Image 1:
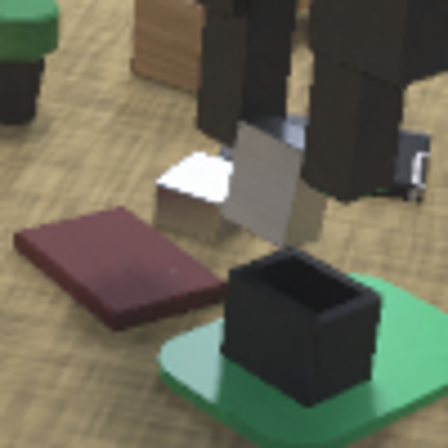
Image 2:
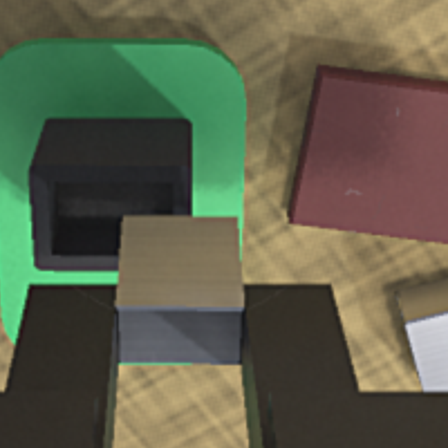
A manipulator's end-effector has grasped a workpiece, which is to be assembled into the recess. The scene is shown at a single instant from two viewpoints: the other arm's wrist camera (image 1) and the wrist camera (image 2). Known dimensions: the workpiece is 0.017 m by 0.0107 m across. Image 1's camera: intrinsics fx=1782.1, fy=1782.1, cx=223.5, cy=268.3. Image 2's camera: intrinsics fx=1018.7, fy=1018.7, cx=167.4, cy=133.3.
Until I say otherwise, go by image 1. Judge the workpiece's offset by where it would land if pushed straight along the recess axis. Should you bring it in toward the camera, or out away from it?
In toward the camera
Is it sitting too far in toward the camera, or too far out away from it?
Too far out away from it
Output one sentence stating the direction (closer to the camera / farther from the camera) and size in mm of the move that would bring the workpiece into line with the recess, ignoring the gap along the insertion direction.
Move it 7.2 mm closer to the camera.
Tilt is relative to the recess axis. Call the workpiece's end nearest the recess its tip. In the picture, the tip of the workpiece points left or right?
left
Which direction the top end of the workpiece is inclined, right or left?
It is inclined to the right.
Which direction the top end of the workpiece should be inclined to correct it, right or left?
It should be inclined to the left.
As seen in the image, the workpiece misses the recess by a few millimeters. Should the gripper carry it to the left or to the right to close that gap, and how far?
To the right, 8.3 mm
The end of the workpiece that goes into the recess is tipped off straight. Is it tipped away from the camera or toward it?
toward
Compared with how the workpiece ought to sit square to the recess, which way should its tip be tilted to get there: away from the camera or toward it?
Away from the camera
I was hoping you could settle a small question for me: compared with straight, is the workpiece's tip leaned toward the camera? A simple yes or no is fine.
Yes
